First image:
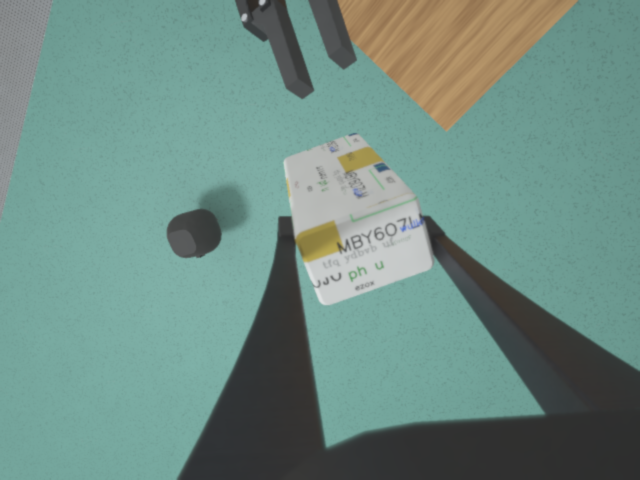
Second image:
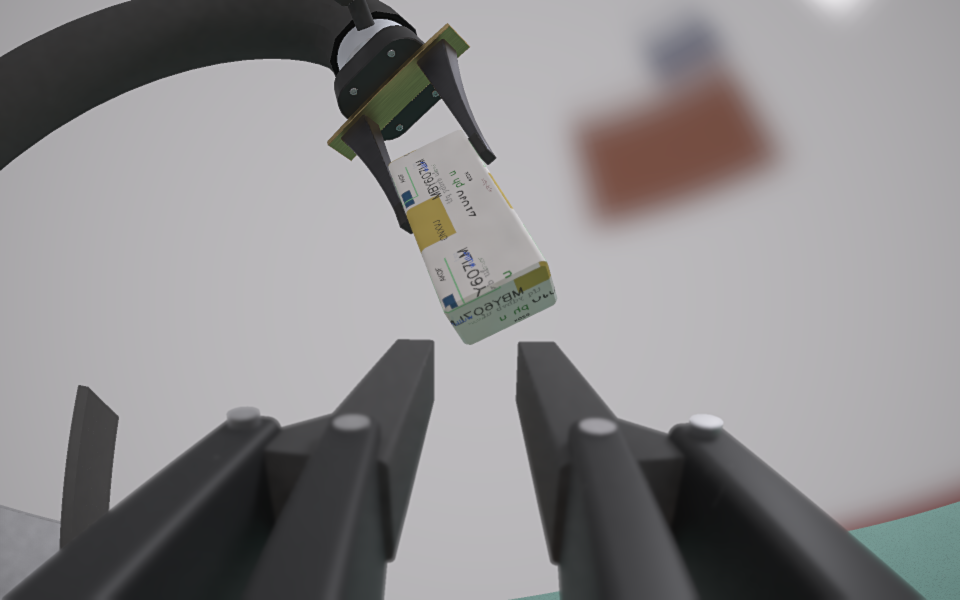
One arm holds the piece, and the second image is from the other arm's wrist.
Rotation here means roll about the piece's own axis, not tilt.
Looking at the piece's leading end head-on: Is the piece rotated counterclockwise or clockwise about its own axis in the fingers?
Clockwise
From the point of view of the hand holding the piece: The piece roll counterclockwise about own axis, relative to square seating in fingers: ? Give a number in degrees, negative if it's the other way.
21
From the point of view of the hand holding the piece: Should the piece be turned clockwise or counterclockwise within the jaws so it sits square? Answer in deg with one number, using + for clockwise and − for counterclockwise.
21
